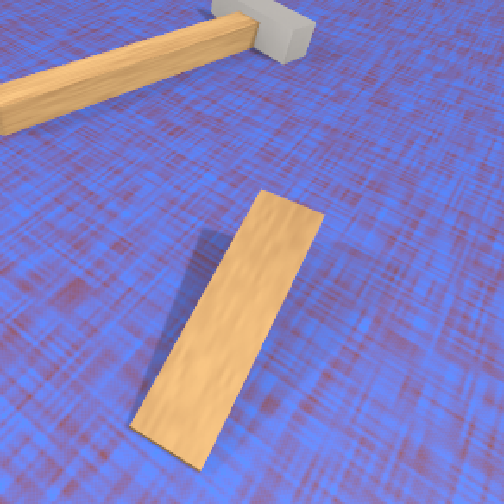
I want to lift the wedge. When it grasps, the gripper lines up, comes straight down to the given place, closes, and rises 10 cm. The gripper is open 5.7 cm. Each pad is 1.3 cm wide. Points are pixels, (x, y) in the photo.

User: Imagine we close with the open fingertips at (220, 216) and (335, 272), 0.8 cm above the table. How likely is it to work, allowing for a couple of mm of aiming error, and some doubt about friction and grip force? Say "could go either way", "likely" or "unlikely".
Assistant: likely
